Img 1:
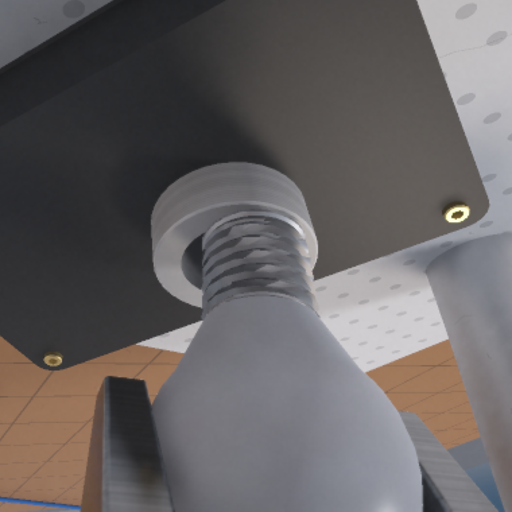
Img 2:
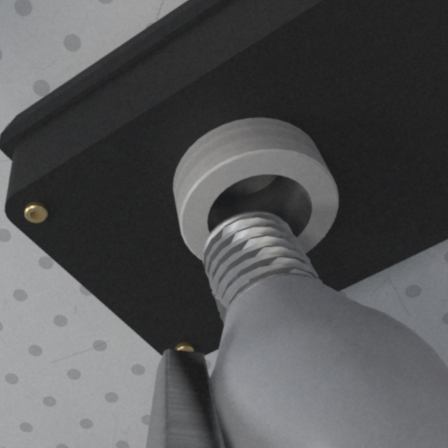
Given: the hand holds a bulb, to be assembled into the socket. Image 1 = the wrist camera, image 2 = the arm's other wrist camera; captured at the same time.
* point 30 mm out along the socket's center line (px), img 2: (310, 362)
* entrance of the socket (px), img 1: (234, 261)
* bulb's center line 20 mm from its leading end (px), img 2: (285, 331)
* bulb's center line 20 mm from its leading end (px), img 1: (262, 348)
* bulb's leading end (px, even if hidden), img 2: (246, 247)
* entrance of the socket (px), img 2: (259, 216)
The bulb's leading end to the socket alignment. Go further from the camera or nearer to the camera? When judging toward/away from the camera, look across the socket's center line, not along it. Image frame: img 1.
further
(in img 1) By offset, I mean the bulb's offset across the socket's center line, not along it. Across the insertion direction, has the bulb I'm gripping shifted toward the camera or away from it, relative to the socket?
It has shifted toward the camera.
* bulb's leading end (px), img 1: (253, 241)
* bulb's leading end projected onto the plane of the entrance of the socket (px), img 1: (252, 237)
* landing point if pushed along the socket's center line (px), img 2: (245, 243)
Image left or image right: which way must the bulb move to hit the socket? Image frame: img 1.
Image left
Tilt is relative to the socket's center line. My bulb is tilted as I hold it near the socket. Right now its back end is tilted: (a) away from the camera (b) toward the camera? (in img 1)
a
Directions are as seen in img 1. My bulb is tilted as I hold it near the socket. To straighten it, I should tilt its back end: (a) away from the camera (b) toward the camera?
b
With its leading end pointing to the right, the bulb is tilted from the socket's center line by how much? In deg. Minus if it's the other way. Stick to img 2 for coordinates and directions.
-6
